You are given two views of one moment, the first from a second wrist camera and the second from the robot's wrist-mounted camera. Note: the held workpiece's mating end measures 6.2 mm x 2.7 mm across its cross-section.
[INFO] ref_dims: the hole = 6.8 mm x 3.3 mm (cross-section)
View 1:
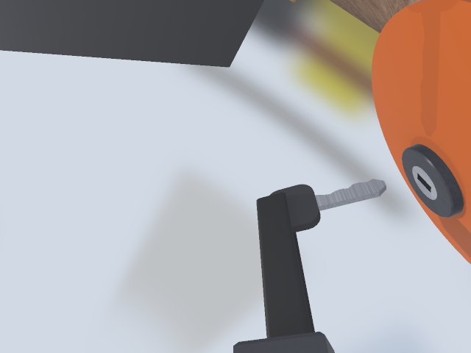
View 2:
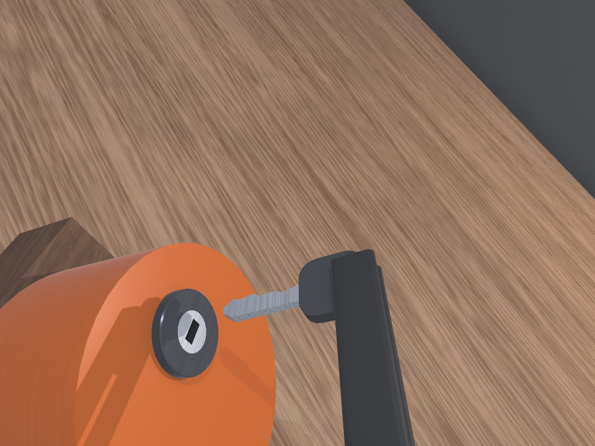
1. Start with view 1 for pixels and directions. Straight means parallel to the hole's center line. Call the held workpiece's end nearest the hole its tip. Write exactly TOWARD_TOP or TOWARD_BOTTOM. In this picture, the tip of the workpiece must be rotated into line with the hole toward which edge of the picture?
TOWARD_TOP

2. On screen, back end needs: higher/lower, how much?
Lower, 9.3°

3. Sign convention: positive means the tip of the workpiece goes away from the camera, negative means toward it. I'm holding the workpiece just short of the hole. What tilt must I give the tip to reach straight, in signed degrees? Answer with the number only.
2.5

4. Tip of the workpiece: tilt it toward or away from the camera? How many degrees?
Away, 2.5°

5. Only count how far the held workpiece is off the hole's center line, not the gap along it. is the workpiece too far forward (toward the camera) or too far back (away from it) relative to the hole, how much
too far back, 2.8 mm

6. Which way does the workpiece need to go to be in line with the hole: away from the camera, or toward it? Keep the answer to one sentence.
It needs to go toward the camera.
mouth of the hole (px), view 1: (424, 182)
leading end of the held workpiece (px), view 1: (385, 185)
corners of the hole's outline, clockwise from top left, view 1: (417, 172), (431, 187), (430, 193), (417, 178)
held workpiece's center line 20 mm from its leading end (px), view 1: (327, 199)
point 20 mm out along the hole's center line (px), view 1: (364, 207)
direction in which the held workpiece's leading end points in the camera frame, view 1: [0.92, -0.28, -0.27]
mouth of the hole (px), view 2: (192, 331)
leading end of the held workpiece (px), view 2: (225, 312)
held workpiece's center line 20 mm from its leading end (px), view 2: (288, 296)
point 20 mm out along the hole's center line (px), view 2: (250, 324)
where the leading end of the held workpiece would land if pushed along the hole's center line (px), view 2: (197, 316)
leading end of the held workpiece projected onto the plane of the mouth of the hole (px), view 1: (414, 172)
